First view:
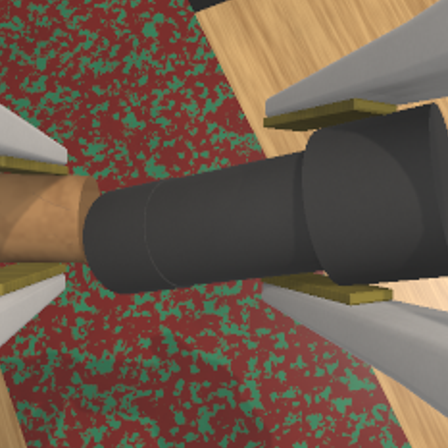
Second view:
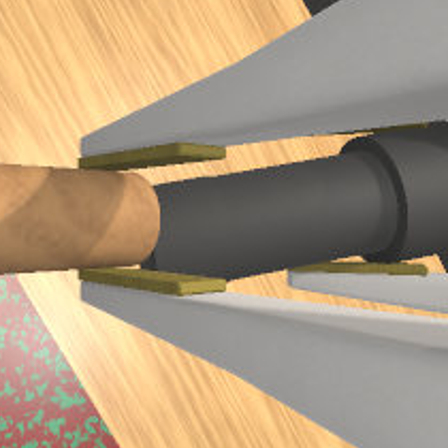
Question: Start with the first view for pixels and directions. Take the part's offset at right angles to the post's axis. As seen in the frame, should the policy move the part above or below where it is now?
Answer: Above

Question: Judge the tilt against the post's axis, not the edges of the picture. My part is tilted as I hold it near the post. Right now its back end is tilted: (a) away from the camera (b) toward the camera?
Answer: b

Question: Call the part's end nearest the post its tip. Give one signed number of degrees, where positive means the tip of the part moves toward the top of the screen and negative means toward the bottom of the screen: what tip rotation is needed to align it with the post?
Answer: 8.2

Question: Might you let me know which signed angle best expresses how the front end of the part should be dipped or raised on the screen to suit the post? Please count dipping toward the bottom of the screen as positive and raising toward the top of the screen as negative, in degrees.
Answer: -8.2°

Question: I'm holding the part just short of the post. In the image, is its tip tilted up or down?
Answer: Down

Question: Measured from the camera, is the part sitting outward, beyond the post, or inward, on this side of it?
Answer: Outward

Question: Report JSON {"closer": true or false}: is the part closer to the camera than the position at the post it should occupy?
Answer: {"closer": false}
